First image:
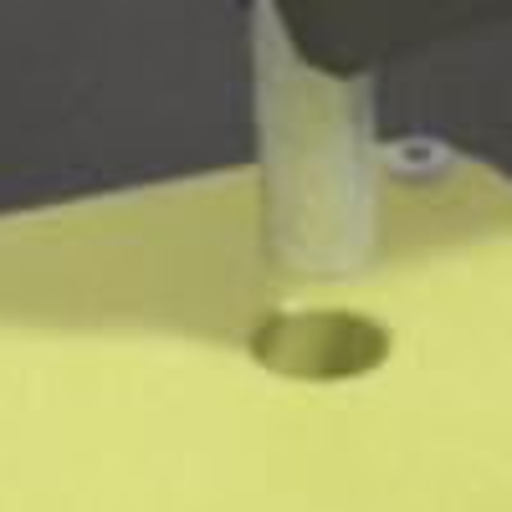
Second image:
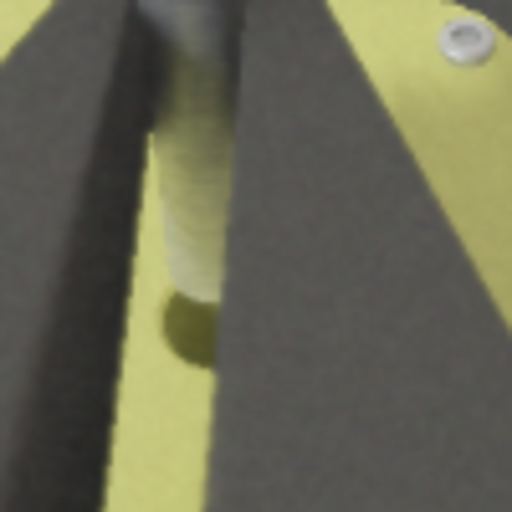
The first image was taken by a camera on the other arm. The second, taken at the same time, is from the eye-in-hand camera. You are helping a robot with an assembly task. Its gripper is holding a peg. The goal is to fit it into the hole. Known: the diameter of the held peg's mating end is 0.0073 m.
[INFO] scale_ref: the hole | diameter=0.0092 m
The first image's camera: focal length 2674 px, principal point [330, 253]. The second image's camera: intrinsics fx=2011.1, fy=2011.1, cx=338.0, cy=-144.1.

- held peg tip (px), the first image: [318, 255]
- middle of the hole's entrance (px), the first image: [318, 339]
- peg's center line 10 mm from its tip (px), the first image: [315, 120]
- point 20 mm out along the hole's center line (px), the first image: [315, 70]
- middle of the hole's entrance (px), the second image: [222, 314]
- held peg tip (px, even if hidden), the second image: [216, 266]
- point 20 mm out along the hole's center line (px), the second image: [206, 154]
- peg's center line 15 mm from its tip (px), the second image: [205, 140]
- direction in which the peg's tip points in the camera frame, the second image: [0.01, 0.73, 0.69]
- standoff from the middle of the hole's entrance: 6.5 mm
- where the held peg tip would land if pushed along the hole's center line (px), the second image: [221, 315]
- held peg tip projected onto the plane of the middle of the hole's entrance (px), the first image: [319, 339]
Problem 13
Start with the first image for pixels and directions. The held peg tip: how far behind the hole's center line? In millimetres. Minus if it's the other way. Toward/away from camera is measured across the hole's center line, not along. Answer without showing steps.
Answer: 0.0
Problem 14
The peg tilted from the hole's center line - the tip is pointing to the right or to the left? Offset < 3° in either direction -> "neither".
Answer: neither
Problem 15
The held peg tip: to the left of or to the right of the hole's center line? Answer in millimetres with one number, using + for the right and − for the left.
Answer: 0.1
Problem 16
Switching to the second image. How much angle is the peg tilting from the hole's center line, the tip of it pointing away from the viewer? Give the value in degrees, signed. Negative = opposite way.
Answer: 0
